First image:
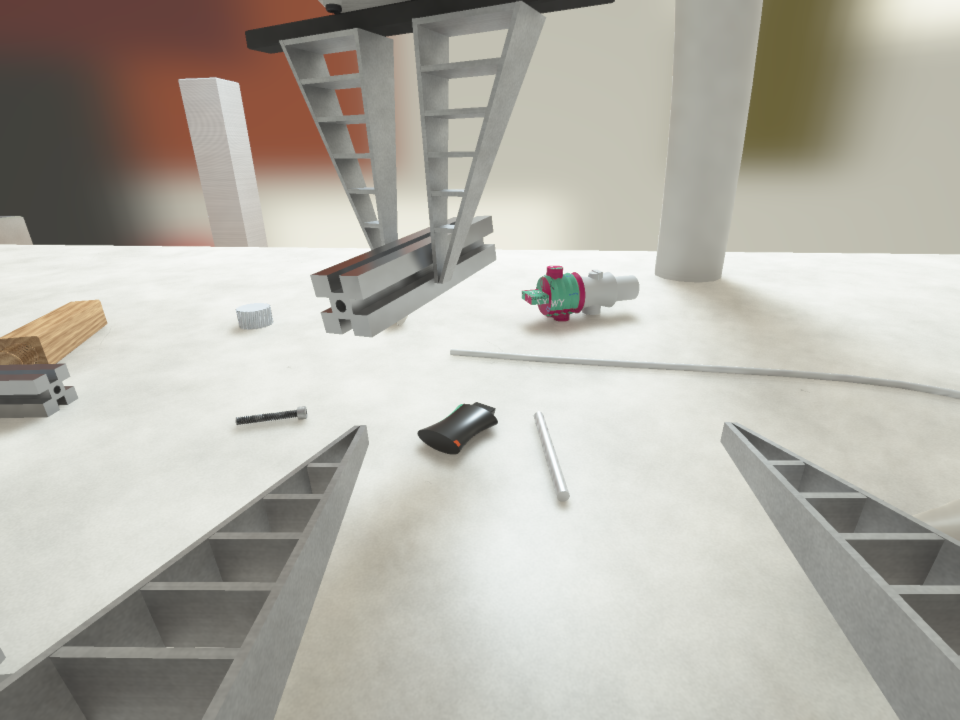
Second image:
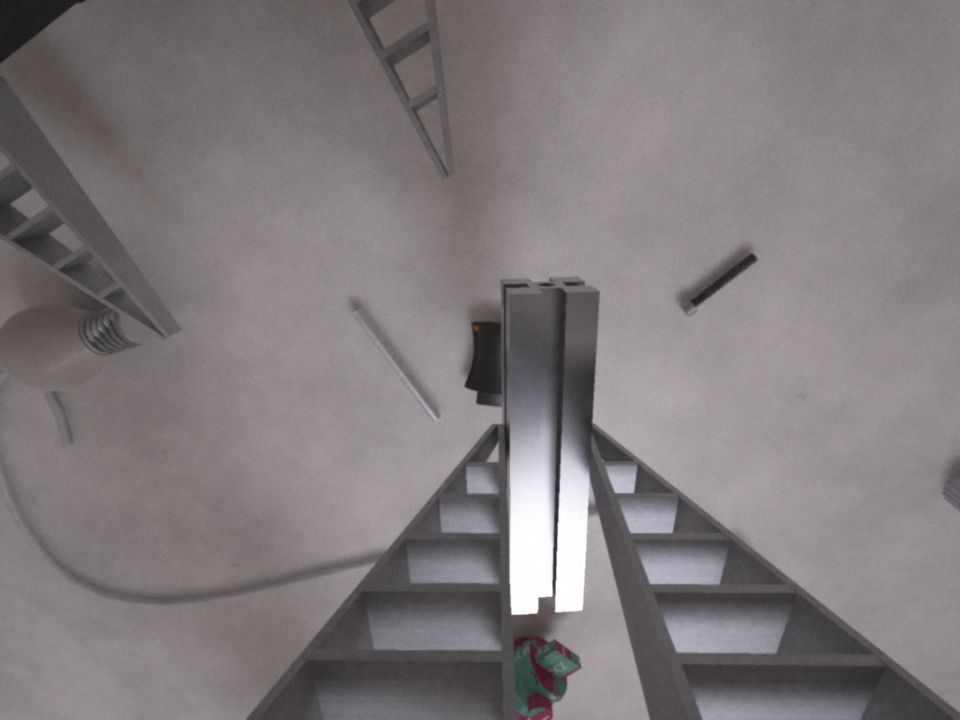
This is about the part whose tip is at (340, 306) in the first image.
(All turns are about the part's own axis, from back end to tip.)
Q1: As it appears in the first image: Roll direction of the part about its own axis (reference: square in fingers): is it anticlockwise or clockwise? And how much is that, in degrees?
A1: 5° anticlockwise
